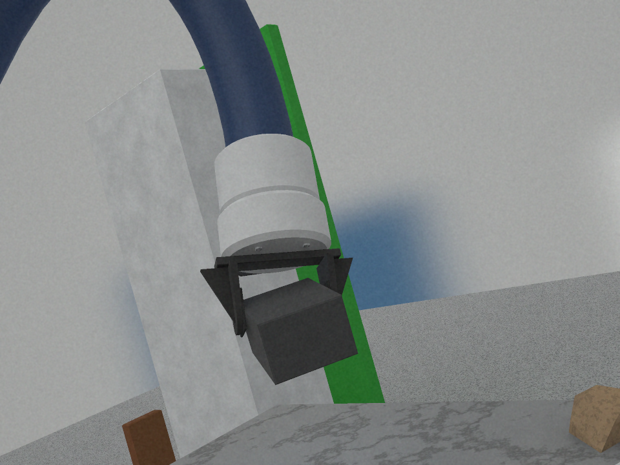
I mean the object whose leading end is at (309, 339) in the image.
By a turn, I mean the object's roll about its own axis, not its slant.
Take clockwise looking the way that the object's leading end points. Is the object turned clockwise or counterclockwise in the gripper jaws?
Clockwise

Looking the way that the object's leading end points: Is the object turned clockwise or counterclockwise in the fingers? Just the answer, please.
Clockwise
